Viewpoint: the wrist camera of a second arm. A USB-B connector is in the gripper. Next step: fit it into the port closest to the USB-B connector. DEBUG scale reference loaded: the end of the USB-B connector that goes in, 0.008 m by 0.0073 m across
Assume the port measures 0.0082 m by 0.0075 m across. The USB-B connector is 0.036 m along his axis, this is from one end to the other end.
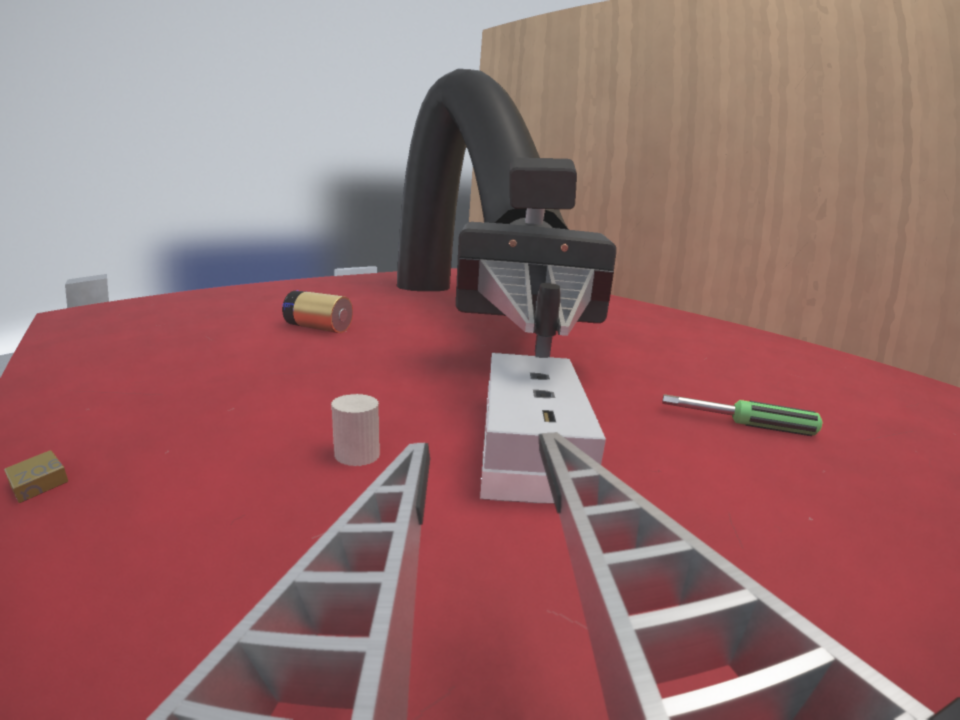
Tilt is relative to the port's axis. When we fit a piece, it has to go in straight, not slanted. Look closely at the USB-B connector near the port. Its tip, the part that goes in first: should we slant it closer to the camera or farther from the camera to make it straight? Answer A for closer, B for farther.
A
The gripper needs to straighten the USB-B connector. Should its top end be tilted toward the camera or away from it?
away
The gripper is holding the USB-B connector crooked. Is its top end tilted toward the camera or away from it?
toward
